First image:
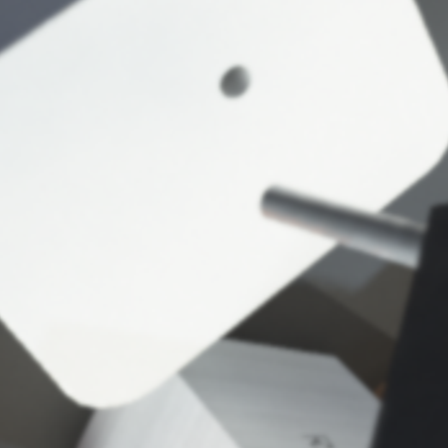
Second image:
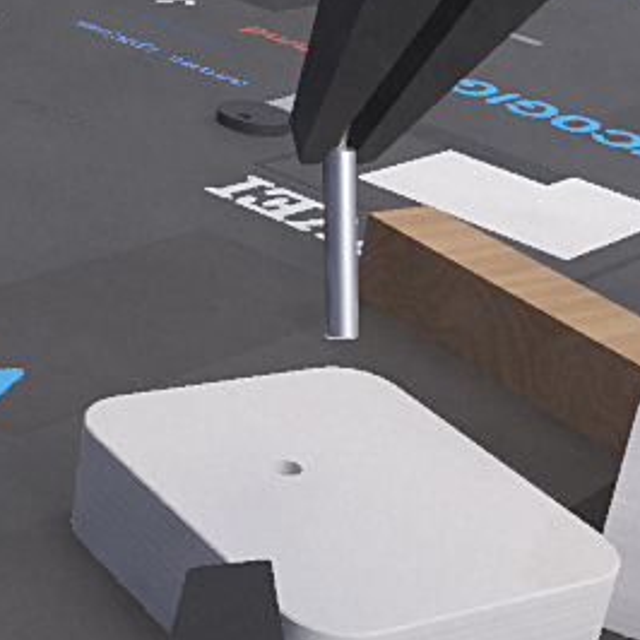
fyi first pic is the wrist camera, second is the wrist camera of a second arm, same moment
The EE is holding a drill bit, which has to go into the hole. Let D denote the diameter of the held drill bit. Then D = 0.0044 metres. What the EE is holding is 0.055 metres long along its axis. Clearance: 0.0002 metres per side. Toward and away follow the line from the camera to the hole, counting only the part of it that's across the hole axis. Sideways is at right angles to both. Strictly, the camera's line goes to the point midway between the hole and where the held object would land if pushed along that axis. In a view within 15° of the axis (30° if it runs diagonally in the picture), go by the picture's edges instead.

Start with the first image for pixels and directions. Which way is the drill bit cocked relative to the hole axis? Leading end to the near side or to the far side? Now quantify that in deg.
near side, 7 degrees
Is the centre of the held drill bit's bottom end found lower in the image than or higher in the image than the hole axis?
lower
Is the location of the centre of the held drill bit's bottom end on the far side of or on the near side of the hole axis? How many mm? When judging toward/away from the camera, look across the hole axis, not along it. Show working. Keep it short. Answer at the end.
The first image: leading end at x=269, y=200, hole at x=235, y=82
The second image: leading end at x=341, y=338, hole at x=286, y=467
Let g be the gap along the axis, d the offset away from the first image's camera, and s the offset downward in the first image
s ≈ 8.1 mm
In the first image it looks 11.3 mm out along the axis: 0.6 g + 0.8 d - 0.03 s = 11.3
In the second image it looks 18.2 mm out along the axis: 0.89 g + 0.37 d - 0.27 s = 18.2
Solving: g = 24.6 mm, d = -4.0 mm
So: near side, 4.0 mm
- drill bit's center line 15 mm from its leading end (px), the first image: x=373, y=232
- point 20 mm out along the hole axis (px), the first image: x=315, y=146
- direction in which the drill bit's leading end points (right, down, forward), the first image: [-0.82, -0.19, 0.54]
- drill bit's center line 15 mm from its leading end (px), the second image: x=340, y=224
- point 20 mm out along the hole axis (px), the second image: x=309, y=340
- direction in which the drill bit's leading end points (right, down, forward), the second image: [0.03, 0.98, 0.18]
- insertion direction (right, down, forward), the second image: [-0.15, 0.87, 0.46]
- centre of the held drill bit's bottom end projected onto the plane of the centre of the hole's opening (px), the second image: x=311, y=498
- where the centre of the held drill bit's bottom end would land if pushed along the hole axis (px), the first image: x=173, y=113
